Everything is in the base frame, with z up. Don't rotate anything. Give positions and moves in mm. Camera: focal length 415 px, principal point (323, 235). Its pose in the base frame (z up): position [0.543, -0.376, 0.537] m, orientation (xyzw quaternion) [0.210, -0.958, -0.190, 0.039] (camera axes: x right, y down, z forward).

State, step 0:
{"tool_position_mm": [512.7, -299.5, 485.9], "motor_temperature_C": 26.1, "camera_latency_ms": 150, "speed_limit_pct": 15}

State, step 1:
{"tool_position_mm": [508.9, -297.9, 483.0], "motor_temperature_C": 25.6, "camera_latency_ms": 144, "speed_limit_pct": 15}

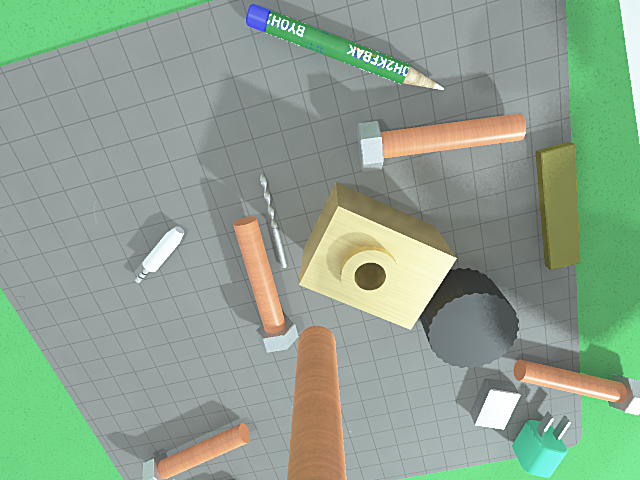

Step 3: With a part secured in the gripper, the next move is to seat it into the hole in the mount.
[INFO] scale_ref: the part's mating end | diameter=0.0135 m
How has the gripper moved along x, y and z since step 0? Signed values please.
[-3.8, 1.6, -2.9]
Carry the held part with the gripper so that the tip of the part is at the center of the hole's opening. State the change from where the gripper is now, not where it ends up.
[-23.9, -8.3, -55.4]
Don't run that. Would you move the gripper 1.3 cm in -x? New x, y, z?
[495.9, -297.9, 483.0]
